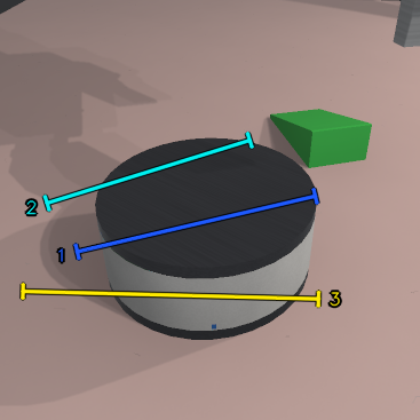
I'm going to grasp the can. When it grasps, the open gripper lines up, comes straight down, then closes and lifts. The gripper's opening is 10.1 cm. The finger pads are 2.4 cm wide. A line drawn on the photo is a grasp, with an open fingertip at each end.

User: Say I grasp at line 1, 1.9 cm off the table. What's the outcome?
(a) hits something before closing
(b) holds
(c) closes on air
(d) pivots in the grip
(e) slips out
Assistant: b
